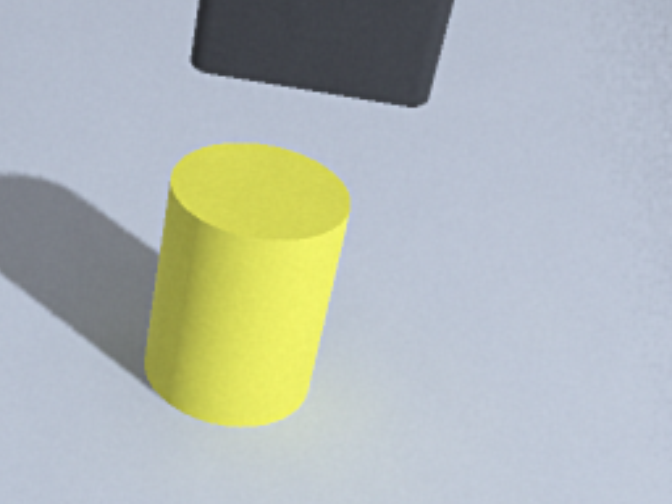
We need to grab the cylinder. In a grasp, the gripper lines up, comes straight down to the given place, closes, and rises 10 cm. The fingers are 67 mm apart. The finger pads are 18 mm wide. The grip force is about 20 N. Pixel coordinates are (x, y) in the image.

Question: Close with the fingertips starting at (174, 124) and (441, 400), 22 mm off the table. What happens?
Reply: It's held firmly, and lifts cleanly.
